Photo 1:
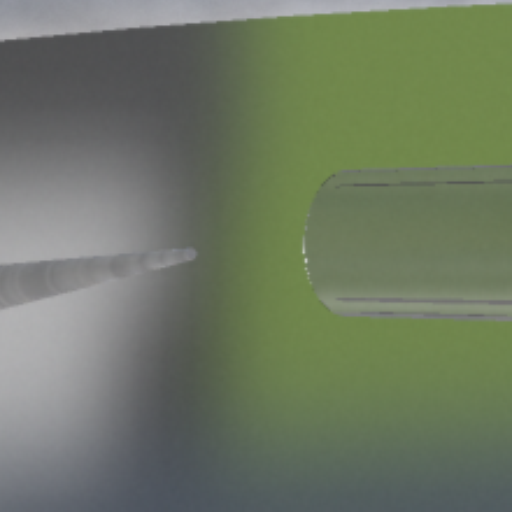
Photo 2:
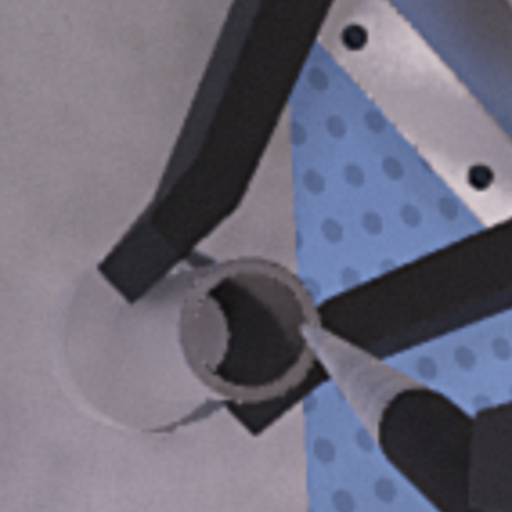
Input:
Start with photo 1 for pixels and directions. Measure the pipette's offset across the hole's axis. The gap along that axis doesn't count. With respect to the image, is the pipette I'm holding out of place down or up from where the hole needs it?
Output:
down
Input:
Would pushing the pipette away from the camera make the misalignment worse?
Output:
No
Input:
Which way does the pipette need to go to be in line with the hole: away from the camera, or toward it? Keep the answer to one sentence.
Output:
It needs to go away from the camera.
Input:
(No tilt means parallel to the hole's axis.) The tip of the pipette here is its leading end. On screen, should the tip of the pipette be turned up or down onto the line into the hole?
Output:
down
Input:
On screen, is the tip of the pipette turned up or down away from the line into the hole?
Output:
up
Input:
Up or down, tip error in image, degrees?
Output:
Up 7°
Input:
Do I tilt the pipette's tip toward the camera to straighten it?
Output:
No.
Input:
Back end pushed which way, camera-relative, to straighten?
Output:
Toward the camera.
